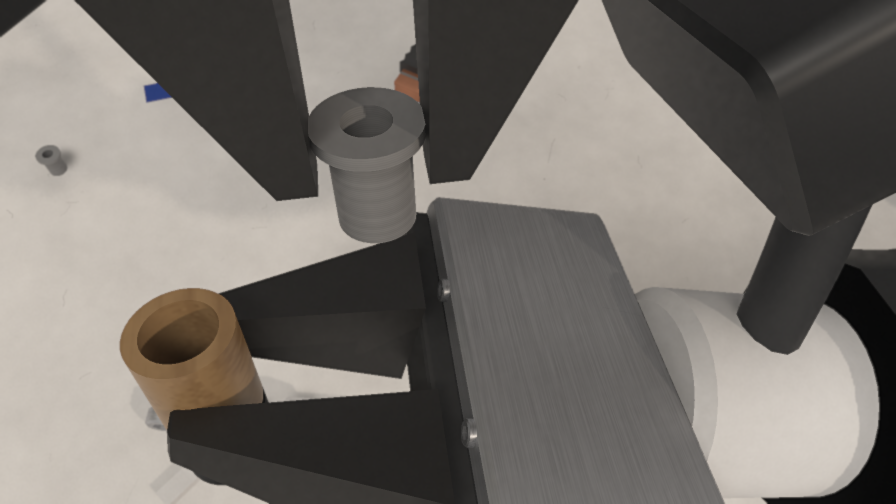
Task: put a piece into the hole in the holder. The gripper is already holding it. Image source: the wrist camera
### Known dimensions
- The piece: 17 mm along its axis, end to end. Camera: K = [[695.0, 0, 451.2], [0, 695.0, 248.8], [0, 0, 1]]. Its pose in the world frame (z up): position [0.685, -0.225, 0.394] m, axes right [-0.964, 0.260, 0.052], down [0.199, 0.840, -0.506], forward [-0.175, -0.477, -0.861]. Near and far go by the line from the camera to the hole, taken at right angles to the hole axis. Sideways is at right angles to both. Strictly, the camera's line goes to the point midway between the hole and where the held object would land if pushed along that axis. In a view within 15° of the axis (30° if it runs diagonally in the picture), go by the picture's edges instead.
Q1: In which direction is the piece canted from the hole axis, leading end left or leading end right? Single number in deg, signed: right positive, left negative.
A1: 0
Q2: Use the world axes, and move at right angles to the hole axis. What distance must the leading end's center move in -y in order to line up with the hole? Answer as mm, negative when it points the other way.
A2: 7
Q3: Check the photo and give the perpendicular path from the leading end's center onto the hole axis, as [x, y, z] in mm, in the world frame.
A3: [35.3, -7.0, -1.7]
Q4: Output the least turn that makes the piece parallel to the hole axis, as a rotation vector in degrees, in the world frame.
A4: [0, 0, 0]
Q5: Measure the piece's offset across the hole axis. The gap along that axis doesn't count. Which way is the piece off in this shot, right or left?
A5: It's off to the right.
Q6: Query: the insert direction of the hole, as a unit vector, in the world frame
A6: [0.00, 0.23, -0.97]
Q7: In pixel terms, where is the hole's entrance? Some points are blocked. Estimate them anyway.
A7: [178, 331]
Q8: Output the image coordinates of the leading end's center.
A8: [377, 215]
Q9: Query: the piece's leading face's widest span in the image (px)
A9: 78 px
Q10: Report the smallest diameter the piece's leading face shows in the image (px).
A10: 53 px
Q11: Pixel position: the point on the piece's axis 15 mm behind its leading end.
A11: [367, 132]
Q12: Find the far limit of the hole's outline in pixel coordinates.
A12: [173, 302]
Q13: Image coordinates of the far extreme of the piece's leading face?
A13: [366, 191]
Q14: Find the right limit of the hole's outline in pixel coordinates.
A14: [218, 318]
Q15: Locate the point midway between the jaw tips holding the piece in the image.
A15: [372, 175]
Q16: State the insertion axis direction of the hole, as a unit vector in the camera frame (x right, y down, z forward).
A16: [0.01, 0.68, 0.73]
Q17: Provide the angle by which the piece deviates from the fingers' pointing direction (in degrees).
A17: 0°
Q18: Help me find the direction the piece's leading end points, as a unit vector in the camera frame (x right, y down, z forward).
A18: [0.01, 0.68, 0.73]
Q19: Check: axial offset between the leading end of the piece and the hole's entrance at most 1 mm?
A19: no
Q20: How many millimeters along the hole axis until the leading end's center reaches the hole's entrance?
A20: 25 mm
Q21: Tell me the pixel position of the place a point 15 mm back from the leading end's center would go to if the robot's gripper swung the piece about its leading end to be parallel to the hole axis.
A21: [367, 132]
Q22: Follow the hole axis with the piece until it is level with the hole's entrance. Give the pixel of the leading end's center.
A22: [389, 318]
